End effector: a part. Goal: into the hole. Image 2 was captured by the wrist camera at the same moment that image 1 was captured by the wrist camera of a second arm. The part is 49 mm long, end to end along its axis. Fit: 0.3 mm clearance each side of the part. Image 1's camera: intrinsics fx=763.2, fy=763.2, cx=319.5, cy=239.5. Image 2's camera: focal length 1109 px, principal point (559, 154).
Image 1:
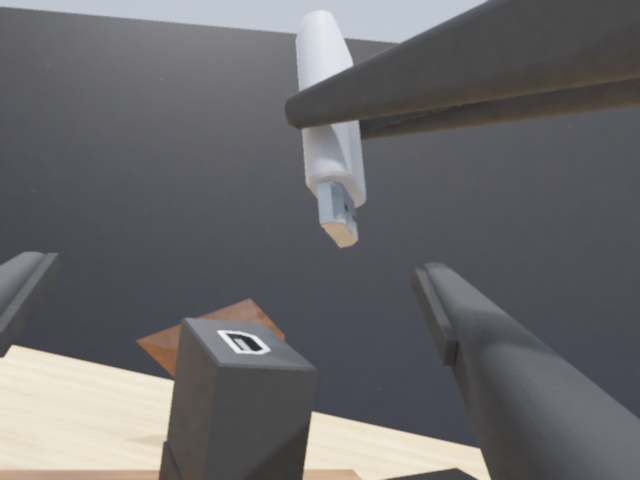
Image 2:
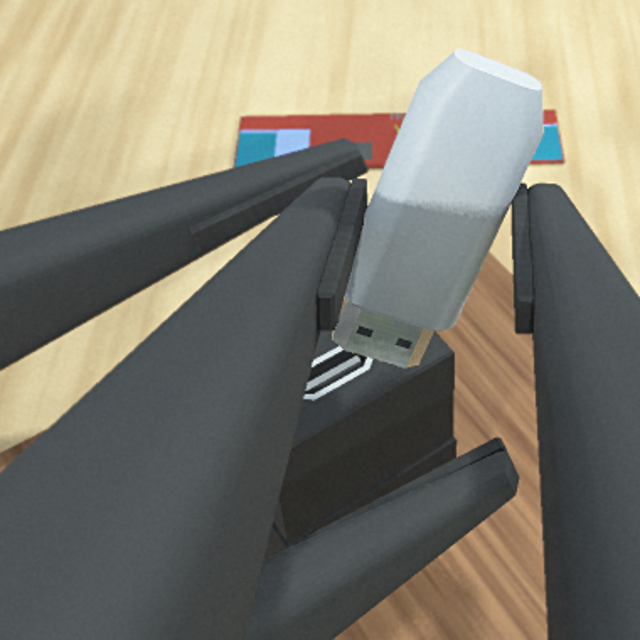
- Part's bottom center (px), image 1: (341, 235)
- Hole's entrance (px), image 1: (244, 342)
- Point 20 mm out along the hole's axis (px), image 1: (258, 240)
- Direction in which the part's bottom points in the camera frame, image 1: [0.07, 0.93, -0.36]
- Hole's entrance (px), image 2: (331, 370)
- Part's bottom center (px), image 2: (375, 351)
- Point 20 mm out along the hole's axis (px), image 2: (323, 295)
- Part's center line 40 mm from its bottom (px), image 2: (473, 126)
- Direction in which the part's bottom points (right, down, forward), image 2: [-0.40, 0.85, 0.33]
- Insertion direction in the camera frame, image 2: [-0.07, 0.74, 0.67]
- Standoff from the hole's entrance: 22.9 mm
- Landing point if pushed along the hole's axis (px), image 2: (380, 437)
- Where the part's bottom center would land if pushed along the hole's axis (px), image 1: (324, 347)
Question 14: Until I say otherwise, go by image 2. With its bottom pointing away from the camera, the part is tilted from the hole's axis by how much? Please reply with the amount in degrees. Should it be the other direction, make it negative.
-16
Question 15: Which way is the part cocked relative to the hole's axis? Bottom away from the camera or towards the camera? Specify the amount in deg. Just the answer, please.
Towards, 16°
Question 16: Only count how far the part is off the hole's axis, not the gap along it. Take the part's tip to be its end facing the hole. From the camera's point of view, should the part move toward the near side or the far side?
Toward the far side.
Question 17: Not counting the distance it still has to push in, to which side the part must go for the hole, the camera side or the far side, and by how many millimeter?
To the far side, 14.9 mm.
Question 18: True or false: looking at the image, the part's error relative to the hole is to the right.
True
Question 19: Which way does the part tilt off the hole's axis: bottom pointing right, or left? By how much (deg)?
Left, 23°
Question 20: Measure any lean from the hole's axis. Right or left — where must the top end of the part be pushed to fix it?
It must be pushed to the left.
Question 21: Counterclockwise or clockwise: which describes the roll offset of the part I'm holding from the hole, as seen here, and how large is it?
Clockwise, 38°.
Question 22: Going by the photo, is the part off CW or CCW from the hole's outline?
It's off 38° CW.
